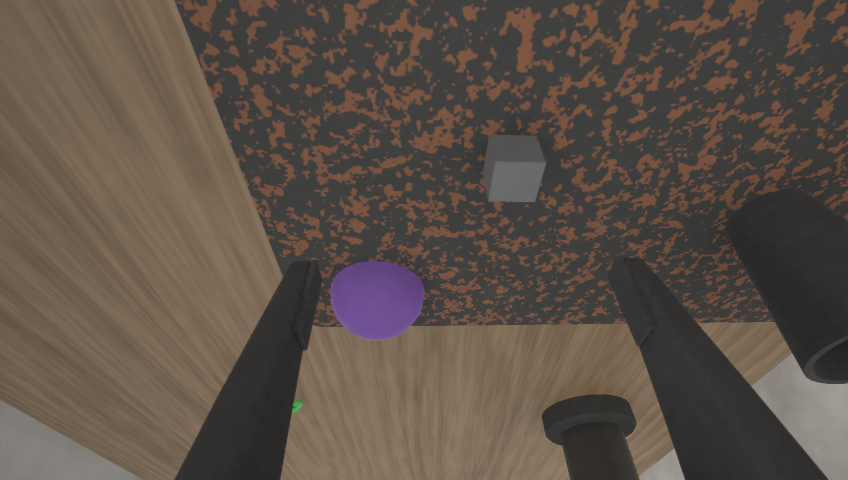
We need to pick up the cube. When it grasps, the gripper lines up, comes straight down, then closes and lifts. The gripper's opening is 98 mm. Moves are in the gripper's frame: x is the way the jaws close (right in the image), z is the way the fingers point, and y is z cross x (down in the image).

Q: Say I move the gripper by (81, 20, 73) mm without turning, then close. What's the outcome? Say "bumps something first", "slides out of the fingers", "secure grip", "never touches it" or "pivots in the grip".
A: bumps something first
